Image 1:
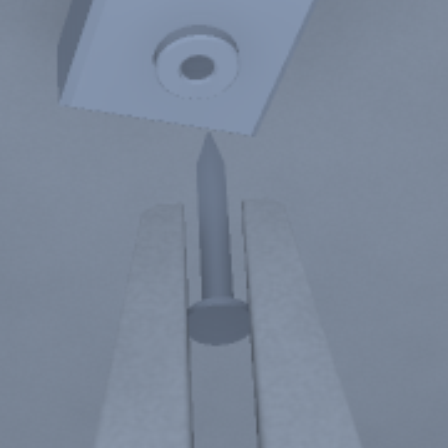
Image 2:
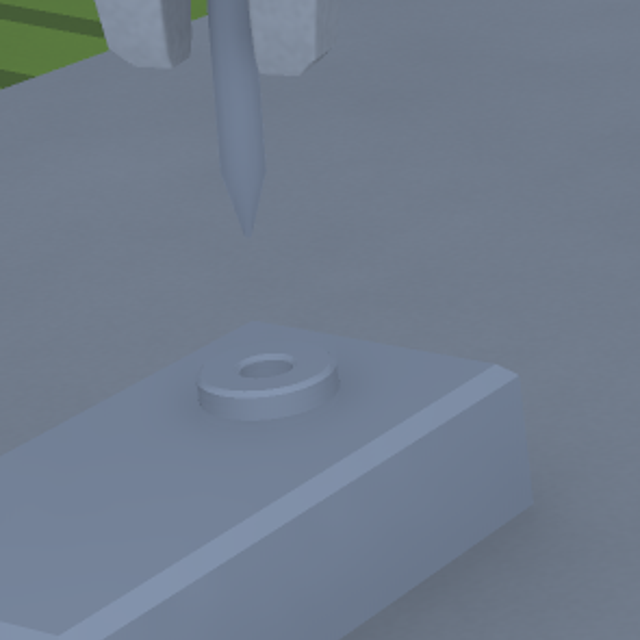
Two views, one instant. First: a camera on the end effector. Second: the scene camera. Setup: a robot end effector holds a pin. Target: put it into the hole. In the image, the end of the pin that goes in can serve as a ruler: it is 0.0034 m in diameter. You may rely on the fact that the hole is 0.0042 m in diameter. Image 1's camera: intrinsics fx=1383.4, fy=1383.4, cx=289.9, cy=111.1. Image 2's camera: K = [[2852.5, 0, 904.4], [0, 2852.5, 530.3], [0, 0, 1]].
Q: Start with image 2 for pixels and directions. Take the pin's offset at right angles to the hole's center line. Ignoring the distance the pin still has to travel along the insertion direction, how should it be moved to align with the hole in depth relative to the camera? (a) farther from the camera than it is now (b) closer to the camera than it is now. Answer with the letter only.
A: b
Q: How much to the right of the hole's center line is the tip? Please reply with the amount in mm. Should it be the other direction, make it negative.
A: +0.2
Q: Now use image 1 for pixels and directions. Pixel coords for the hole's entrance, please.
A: (197, 69)
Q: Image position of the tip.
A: (208, 133)
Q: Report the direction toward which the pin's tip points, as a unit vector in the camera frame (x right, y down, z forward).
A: [-0.08, -0.73, 0.68]
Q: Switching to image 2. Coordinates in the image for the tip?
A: (248, 236)
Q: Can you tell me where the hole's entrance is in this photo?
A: (265, 365)
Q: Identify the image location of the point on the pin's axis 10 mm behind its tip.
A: (238, 109)
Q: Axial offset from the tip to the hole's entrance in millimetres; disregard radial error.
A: 10.2 mm
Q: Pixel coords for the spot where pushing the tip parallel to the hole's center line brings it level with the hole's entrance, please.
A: (266, 359)
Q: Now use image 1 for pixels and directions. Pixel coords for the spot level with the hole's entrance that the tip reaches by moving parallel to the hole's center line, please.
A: (201, 77)
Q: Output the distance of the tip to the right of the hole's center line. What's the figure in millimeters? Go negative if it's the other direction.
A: +0.3
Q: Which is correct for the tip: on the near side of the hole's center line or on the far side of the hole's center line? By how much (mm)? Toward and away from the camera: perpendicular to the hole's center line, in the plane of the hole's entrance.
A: far side, 1.3 mm
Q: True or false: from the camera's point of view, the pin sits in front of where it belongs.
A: False
